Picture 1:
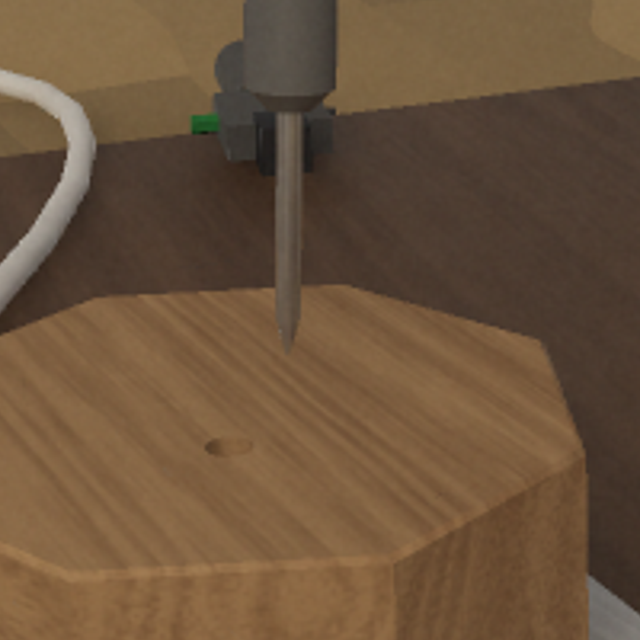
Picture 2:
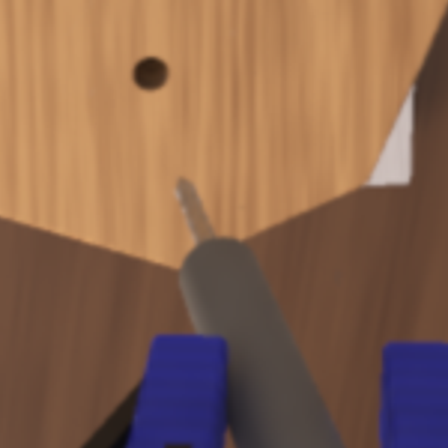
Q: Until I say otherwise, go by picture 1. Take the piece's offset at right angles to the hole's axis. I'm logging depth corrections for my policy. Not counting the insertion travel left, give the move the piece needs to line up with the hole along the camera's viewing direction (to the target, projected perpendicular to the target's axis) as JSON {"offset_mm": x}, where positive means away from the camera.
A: {"offset_mm": 6.0}
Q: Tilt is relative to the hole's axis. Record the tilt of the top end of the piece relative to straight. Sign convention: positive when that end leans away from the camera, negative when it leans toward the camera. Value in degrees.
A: 3.1°
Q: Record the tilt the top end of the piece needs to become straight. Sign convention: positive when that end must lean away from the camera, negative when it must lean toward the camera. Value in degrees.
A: -3.1°
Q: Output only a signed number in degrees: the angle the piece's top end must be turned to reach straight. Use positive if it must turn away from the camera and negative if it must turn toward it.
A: -3.1
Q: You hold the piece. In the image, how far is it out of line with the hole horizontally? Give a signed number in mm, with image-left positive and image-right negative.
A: -4.9 mm
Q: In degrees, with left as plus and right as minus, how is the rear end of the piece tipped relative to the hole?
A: -2.9°
